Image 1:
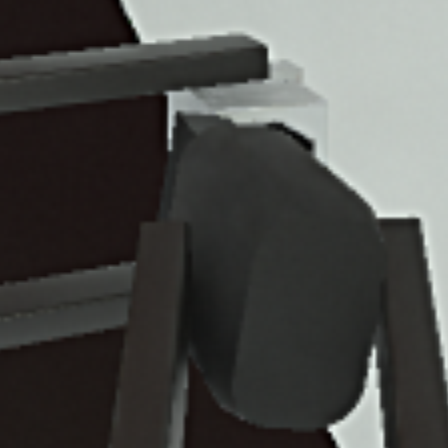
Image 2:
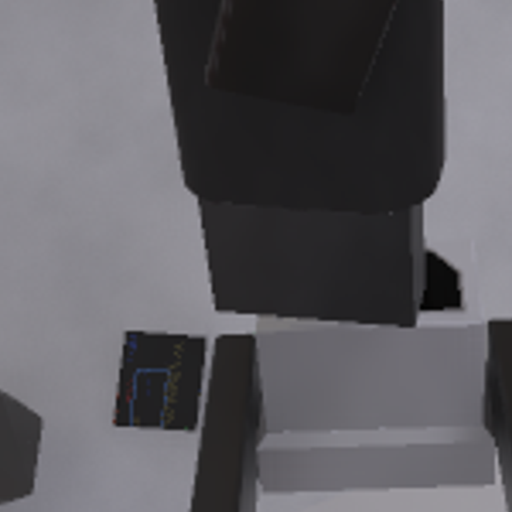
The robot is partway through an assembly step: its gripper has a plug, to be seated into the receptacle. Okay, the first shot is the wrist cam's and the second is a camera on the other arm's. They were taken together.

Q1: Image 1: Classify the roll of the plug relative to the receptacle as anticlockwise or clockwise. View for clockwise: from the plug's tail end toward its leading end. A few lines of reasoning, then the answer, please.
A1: Across its leading end, its midline runs from [193, 267] to [219, 115]
Matched to the receptacle, that would run from [208, 266] to [204, 115]
So it's rolled about 11° clockwise
Answer: Clockwise
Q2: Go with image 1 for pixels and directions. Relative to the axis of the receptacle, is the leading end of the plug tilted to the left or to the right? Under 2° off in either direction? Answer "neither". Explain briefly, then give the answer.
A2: Leading end at [206, 191]
50 mm back along its center line: [304, 315]
If it were straight, that would be at [313, 317]
The difference has a component of 9.2 px to the left
At about 8.7 px/mm, that's 9.2 / 8.7 = 1.1 mm
Its tail end leans asin(1.1 / 50) = 1° that way, so its leading end points to the right
Answer: neither
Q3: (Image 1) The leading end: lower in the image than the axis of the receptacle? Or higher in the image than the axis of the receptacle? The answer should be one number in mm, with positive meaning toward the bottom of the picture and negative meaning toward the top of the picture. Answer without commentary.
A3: -4.5
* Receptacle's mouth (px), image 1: [273, 195]
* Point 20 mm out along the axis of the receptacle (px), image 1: [313, 234]
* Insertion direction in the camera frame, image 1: [-0.33, -0.15, 0.93]
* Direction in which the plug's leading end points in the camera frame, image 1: [-0.31, -0.15, 0.94]
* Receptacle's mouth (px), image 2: [369, 281]
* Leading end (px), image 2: [326, 285]
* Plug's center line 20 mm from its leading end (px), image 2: [313, 138]
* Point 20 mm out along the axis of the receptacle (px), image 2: [362, 148]
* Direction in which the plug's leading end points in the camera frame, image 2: [0.03, 0.85, 0.53]
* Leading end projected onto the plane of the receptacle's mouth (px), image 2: [331, 346]
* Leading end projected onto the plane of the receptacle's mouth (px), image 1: [191, 175]
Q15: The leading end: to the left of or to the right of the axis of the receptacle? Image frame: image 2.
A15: Left
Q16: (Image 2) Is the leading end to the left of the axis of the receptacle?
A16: Yes
